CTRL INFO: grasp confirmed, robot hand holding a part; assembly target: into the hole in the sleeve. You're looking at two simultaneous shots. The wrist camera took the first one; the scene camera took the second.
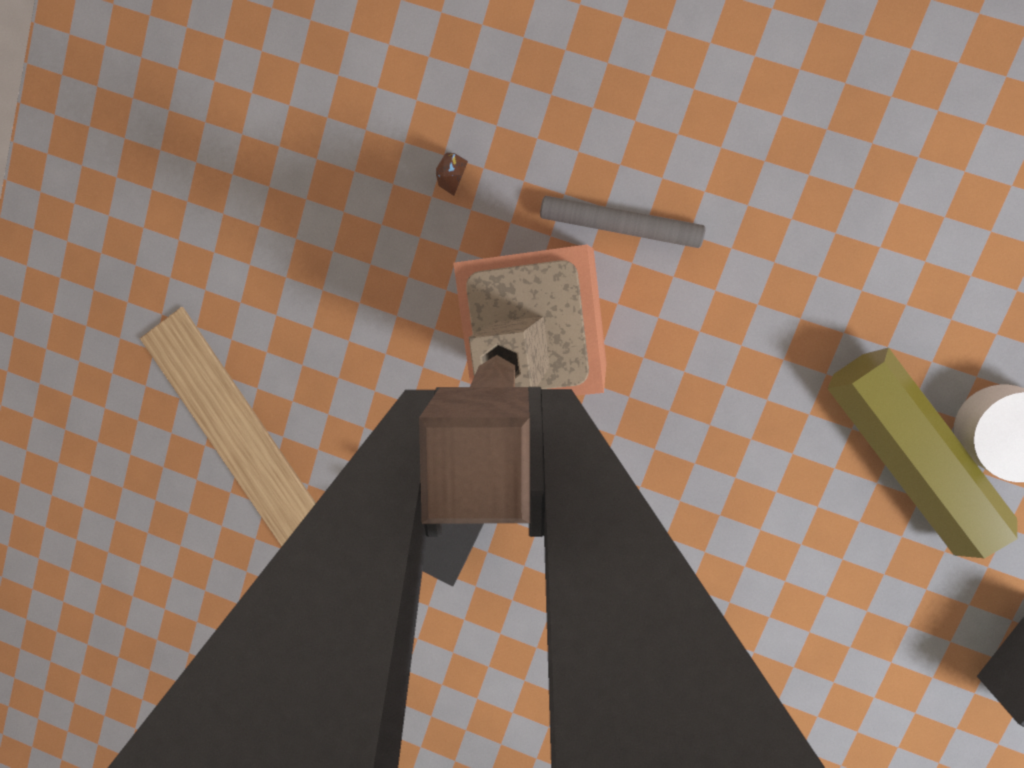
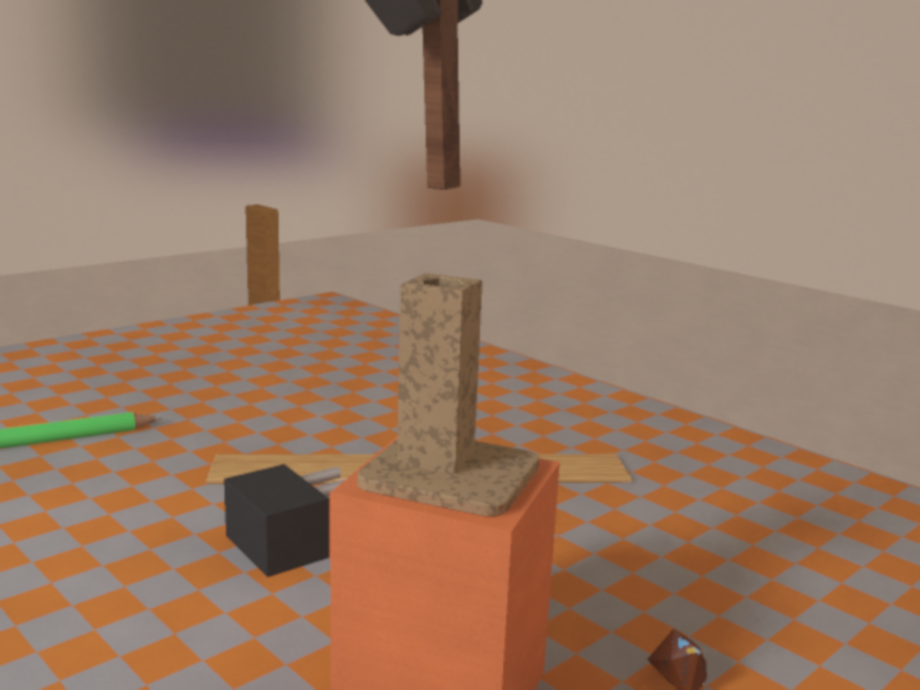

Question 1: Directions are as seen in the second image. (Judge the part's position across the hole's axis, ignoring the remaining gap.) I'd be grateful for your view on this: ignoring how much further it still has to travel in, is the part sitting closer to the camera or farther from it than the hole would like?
closer

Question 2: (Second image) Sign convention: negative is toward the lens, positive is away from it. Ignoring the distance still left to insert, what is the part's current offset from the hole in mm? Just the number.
-3.6

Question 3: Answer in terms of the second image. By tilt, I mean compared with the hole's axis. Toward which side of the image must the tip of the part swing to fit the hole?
Left

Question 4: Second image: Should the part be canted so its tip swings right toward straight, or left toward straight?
Left

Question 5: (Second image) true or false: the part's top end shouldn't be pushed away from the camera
false
